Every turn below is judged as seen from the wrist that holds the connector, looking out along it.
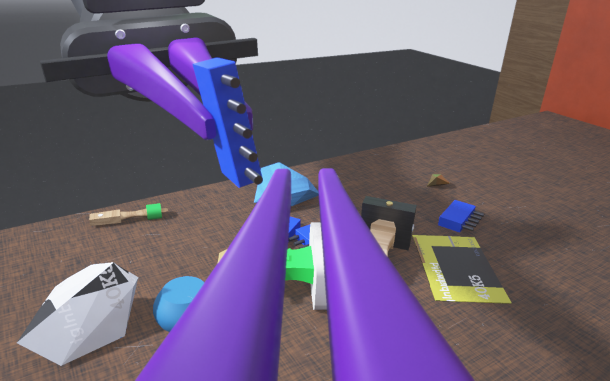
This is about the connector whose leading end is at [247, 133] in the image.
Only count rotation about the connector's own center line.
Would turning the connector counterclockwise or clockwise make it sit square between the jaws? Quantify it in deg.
counterclockwise, 7°
